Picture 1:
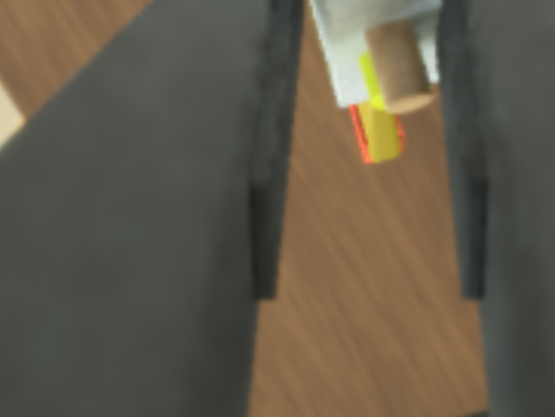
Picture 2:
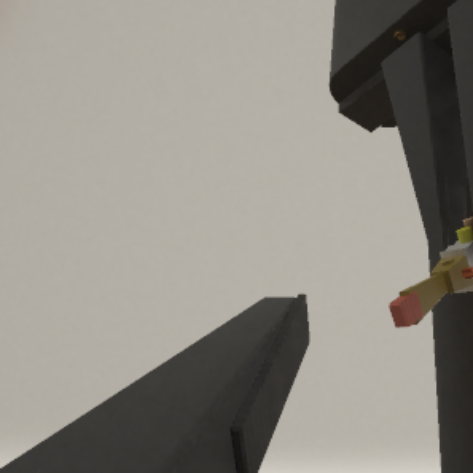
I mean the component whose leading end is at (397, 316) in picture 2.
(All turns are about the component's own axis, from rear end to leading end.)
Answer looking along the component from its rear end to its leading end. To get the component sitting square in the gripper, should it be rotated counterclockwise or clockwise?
Clockwise

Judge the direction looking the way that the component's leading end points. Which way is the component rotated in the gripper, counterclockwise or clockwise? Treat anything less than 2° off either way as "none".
Counterclockwise

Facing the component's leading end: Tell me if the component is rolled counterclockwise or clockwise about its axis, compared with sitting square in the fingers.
Clockwise
